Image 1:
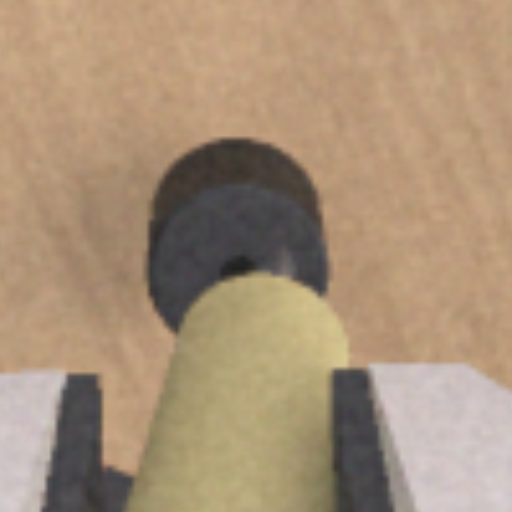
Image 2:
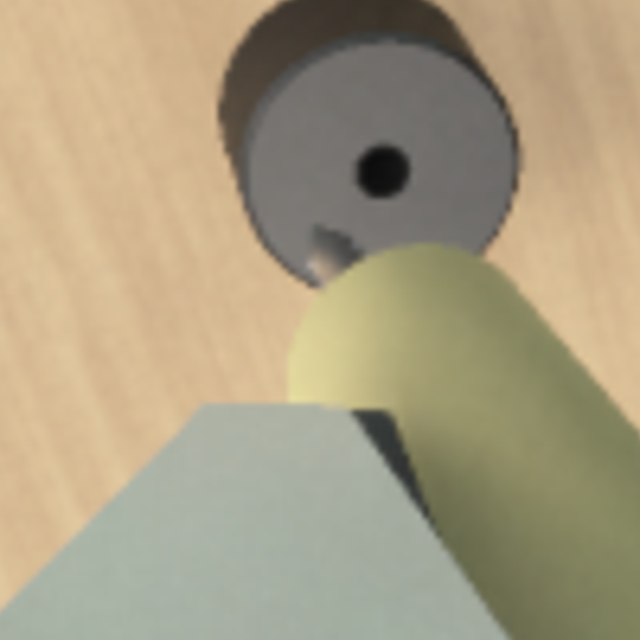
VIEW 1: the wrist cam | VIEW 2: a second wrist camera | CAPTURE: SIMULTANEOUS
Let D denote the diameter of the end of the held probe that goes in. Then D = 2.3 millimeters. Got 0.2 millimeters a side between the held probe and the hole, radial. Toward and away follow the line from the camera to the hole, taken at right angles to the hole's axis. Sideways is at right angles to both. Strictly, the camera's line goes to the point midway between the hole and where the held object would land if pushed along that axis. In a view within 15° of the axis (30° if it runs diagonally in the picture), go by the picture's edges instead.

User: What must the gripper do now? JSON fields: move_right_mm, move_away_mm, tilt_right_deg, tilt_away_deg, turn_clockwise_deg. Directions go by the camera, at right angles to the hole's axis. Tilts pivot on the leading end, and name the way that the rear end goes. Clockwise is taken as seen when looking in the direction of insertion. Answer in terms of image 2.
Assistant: {"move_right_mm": 3.9, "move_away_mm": -0.8, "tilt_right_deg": -6, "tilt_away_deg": -3, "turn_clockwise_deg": 0}
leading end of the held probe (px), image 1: (282, 248)
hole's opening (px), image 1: (238, 273)
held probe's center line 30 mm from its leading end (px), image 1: (238, 485)
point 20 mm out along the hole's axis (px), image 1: (244, 420)
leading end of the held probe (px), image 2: (314, 229)
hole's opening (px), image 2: (382, 172)
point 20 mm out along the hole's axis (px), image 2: (460, 338)
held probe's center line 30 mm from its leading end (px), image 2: (523, 522)
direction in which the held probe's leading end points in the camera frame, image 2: [-0.15, -0.42, 0.89]
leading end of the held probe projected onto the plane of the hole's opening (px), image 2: (311, 219)
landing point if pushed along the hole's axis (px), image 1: (282, 241)

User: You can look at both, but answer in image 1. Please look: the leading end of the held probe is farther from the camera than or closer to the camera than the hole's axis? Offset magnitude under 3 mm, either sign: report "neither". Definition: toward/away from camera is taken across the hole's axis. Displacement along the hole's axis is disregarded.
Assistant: neither

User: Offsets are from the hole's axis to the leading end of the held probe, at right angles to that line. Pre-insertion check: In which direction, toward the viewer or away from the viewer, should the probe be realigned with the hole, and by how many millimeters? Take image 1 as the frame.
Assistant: Away from the viewer, 2.2 mm
